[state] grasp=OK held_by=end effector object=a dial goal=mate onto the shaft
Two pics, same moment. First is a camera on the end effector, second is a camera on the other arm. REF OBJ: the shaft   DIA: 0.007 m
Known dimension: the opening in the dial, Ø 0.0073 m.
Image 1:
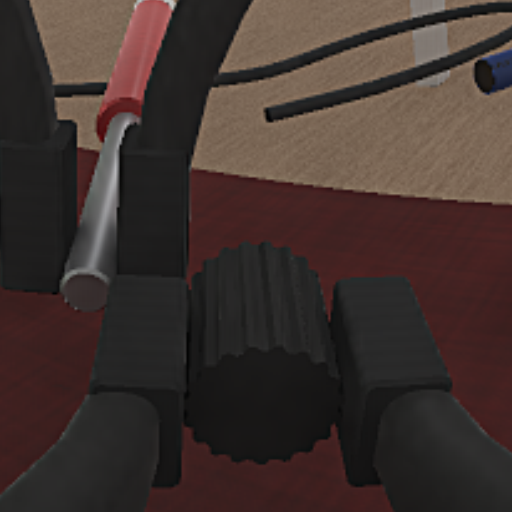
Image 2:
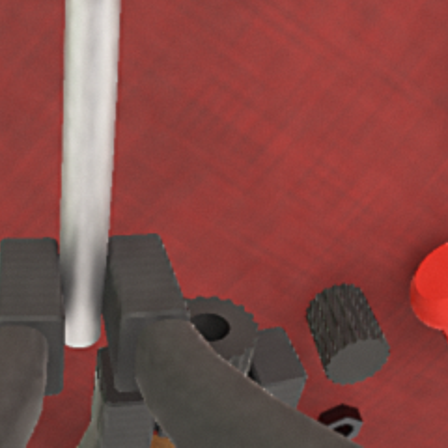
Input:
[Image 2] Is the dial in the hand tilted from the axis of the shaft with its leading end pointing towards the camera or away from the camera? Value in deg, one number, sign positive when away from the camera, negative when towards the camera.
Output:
0

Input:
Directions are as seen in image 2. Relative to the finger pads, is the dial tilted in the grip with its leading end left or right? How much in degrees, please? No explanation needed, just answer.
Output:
0°
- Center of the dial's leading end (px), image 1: (254,297)
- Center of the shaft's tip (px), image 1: (86,292)
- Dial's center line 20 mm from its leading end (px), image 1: (262,389)
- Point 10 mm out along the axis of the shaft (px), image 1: (75,334)
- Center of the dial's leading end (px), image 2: (208,327)
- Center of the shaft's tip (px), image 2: (78,334)
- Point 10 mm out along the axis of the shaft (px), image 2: (76,373)
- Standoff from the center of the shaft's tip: 0.2 mm
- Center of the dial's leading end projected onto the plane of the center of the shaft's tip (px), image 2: (208,326)
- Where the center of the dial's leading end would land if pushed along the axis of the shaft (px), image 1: (254,296)

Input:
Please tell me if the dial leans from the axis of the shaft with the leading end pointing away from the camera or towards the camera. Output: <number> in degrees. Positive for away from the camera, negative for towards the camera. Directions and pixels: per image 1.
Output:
0

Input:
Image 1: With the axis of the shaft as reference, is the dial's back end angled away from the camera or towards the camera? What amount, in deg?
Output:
0°
